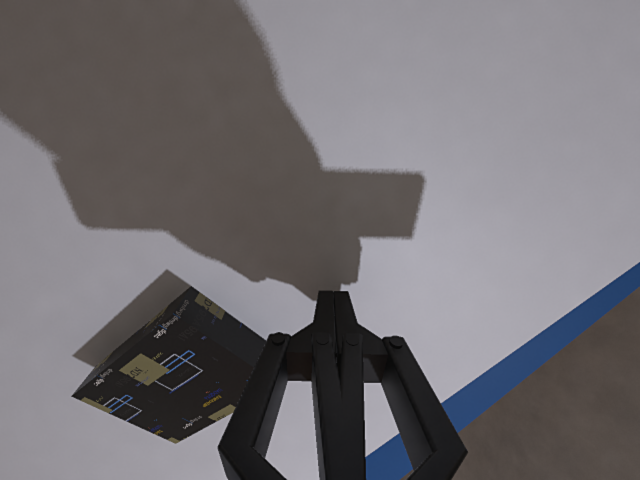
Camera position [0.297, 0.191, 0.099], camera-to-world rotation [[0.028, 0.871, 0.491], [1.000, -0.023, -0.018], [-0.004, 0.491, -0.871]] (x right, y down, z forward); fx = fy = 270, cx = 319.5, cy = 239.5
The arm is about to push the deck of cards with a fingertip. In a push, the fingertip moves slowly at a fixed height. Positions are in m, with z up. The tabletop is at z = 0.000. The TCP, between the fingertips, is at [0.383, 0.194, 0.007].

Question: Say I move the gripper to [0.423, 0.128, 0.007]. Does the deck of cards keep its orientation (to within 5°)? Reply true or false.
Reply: true

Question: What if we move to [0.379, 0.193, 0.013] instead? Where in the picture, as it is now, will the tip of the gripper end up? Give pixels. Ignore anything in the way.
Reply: [329, 307]
